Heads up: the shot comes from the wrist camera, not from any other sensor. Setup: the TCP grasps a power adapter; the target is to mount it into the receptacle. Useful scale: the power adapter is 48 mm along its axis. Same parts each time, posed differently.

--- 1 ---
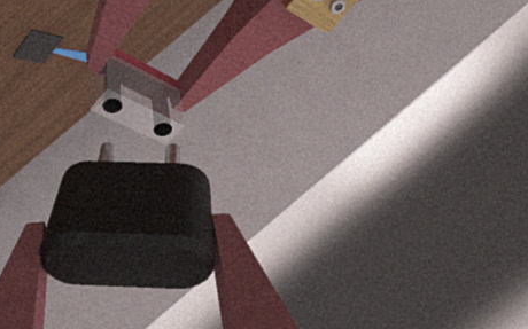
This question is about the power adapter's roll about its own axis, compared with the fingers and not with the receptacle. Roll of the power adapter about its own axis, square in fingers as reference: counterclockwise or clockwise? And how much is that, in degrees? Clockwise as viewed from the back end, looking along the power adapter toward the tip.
0.3 deg clockwise
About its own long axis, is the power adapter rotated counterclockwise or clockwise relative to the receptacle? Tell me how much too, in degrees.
35.9 deg counterclockwise
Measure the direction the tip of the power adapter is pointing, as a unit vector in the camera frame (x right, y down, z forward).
[0.07, -0.49, 0.87]

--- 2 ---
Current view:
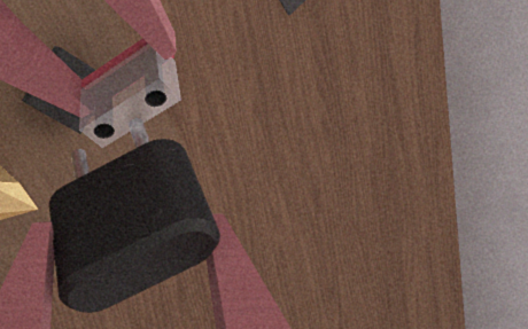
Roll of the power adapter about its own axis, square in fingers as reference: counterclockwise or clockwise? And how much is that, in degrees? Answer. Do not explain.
25.2 deg counterclockwise
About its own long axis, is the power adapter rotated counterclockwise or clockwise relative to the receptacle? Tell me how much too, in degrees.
13.4 deg clockwise
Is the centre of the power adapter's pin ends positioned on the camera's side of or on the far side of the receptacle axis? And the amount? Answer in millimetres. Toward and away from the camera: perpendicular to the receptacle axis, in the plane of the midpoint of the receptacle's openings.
6.8 mm to the far side
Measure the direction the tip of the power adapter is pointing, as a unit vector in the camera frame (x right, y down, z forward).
[-0.21, -0.59, 0.78]

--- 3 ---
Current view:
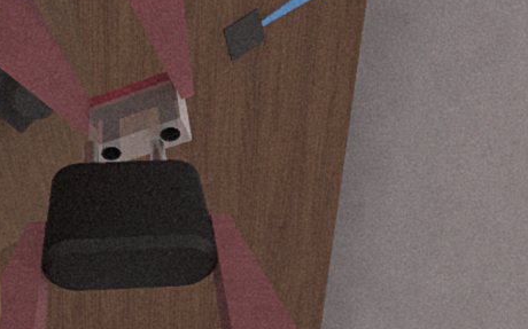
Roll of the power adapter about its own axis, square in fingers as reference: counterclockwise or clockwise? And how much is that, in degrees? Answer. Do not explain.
1.1 deg clockwise
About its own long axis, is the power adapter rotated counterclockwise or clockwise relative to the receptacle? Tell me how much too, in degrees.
23.0 deg clockwise
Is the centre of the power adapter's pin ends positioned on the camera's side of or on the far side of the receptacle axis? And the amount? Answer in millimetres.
2.5 mm to the camera's side
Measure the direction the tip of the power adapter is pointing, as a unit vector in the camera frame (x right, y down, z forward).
[-0.06, -0.52, 0.85]

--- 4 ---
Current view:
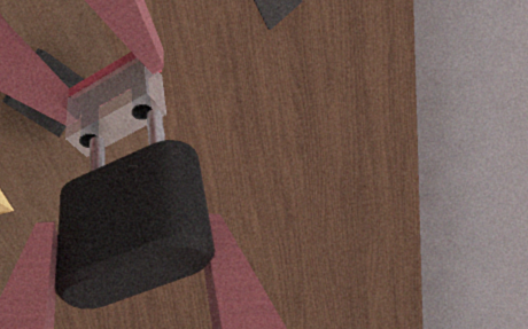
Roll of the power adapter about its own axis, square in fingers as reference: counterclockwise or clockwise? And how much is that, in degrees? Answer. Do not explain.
30.1 deg counterclockwise
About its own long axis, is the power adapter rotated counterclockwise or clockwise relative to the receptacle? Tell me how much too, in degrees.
4.2 deg clockwise
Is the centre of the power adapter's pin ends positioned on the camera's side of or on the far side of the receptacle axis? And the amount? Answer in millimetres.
1.9 mm to the camera's side
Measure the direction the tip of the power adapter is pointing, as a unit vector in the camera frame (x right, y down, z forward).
[-0.06, -0.69, 0.73]

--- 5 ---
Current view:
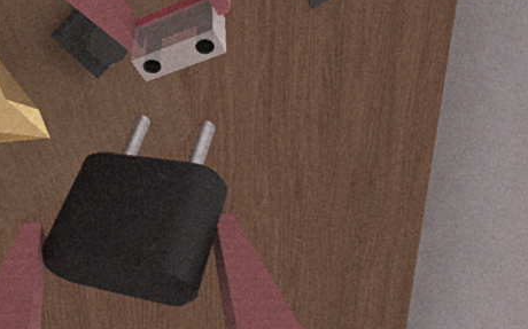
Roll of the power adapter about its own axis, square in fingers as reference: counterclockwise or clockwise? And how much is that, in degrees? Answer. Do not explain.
16.4 deg counterclockwise
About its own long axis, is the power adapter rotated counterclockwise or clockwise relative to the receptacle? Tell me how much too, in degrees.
14.5 deg clockwise
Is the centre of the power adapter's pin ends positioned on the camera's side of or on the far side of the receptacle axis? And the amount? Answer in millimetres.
4.2 mm to the camera's side
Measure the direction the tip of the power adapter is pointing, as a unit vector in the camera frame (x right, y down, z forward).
[0.33, -0.75, 0.58]

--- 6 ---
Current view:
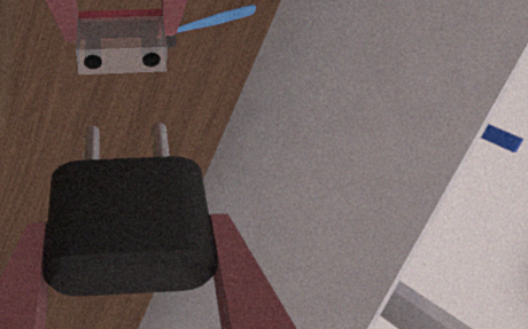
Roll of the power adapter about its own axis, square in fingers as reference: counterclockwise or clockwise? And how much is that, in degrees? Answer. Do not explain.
0.0 deg
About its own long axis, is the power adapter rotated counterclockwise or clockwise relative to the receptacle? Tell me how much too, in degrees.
0.0 deg
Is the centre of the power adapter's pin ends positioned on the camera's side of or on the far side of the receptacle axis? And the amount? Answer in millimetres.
0.0 mm
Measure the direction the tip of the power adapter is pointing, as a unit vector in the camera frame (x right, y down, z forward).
[-0.05, -0.68, 0.73]

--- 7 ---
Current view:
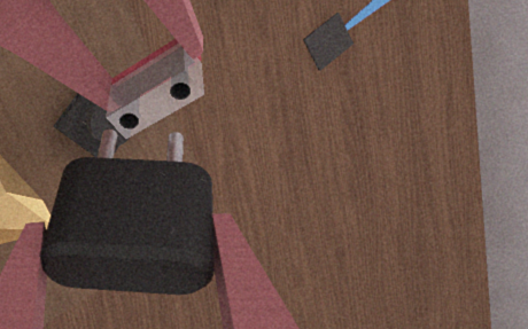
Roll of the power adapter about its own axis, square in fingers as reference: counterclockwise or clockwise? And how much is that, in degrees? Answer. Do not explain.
0.1 deg clockwise
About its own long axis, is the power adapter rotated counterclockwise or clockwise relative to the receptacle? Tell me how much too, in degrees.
36.4 deg clockwise
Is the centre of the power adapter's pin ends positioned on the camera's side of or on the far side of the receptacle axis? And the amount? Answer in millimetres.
3.4 mm to the far side
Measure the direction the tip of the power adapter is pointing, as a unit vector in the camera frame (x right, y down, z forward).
[0.08, -0.61, 0.79]
